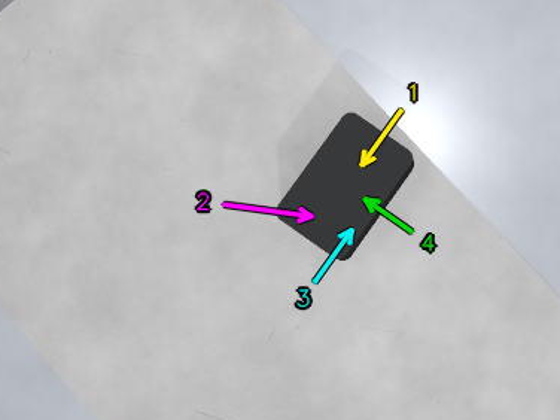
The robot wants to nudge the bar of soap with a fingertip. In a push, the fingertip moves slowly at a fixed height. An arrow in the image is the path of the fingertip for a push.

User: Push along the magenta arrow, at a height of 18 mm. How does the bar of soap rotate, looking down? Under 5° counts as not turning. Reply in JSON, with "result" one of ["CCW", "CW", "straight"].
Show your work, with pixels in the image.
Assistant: The push goes from [224, 204] to [311, 216].
In the image, it goes mostly right.
The center of mass is at [346, 187].
The push's line passes below the center of mass.
Pushing right, below the center of mass, turns it counterclockwise.
Answer: {"result": "CCW"}
